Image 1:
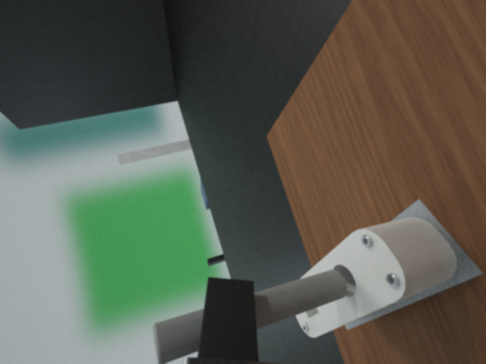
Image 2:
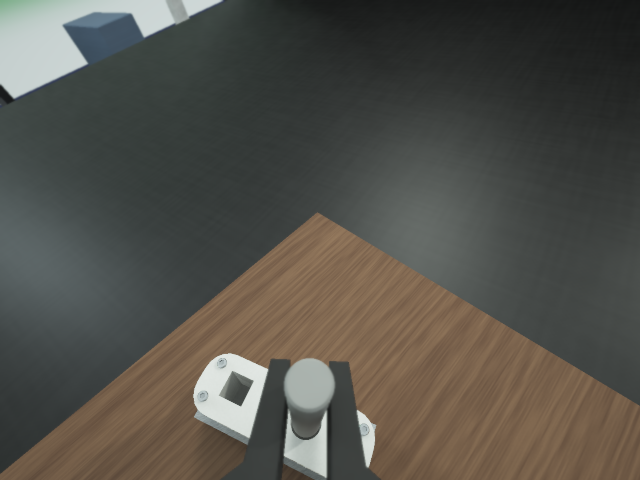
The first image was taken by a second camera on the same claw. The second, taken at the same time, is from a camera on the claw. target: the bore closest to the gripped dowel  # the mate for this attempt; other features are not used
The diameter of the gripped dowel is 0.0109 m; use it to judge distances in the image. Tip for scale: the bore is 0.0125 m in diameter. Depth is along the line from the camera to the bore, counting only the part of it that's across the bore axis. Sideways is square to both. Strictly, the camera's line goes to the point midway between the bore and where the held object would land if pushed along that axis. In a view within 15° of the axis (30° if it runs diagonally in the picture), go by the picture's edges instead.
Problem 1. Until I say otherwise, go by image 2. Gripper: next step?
It's lined up and straight, so push it straight in.
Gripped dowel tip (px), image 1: (337, 283)
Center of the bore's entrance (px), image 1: (343, 280)
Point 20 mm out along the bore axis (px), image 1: (302, 294)
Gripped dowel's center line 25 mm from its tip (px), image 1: (283, 301)
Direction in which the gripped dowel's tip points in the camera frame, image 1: [0.91, -0.10, 0.41]
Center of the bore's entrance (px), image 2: (306, 421)
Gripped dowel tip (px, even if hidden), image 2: (306, 421)
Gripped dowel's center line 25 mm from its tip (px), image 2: (307, 412)
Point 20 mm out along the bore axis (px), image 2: (306, 414)
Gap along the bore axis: 3 mm
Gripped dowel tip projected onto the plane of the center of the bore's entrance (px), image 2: (306, 422)
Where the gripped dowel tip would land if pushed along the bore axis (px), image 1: (344, 281)
